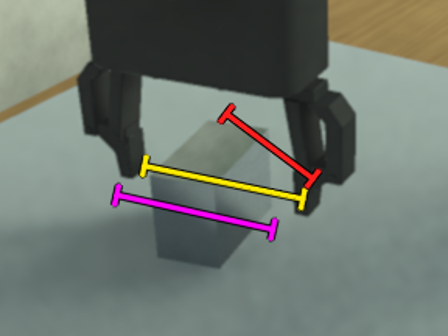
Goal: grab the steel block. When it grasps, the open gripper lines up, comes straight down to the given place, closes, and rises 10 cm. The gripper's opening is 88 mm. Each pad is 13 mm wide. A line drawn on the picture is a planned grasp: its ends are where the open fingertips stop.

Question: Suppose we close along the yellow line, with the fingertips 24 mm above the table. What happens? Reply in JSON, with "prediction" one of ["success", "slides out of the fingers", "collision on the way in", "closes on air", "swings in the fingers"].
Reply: {"prediction": "success"}
